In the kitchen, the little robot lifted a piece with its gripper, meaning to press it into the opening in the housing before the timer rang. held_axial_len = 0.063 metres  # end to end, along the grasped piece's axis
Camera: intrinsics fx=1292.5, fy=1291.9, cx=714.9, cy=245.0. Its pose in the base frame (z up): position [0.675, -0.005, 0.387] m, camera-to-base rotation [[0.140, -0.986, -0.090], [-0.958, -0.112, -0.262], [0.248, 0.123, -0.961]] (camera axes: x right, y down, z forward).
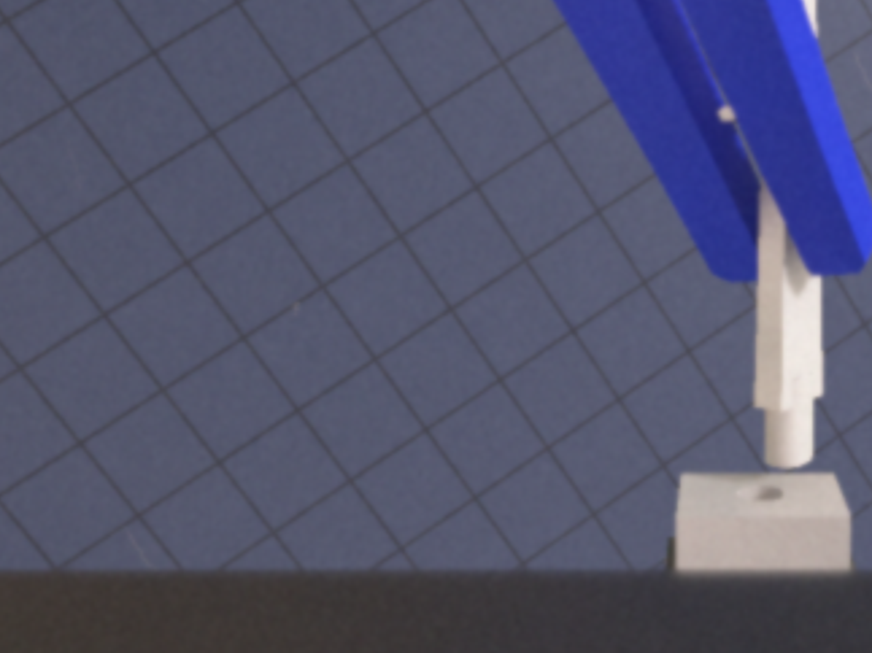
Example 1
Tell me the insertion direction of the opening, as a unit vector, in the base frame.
[-0.99, -0.13, 0.07]
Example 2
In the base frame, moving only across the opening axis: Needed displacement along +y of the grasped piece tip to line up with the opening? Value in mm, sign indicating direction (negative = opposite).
4.4
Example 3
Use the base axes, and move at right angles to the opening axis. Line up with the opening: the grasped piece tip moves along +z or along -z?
+z
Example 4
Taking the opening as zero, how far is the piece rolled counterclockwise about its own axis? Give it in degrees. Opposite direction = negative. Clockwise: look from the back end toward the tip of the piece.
-34
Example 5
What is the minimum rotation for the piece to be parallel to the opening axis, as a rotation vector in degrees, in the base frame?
[-1, 4, -1]
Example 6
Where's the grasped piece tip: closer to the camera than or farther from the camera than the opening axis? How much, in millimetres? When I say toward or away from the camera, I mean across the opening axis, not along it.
5.1 mm farther
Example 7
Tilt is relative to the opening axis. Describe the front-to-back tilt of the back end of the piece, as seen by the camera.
Leaning toward the camera
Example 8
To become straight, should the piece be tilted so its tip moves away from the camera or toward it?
It should be tilted so its tip moves toward the camera.
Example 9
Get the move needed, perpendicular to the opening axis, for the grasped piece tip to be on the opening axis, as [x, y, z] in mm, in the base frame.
[-0.3, 4.4, 4.0]
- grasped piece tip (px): [788, 460]
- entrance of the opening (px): [760, 493]
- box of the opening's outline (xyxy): [737, 486, 783, 500]
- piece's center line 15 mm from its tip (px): [789, 324]
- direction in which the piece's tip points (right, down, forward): [0.00, 0.99, 0.13]
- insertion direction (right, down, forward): [0.00, 1.00, 0.05]
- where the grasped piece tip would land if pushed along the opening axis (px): [788, 482]
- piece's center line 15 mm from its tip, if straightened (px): [789, 323]
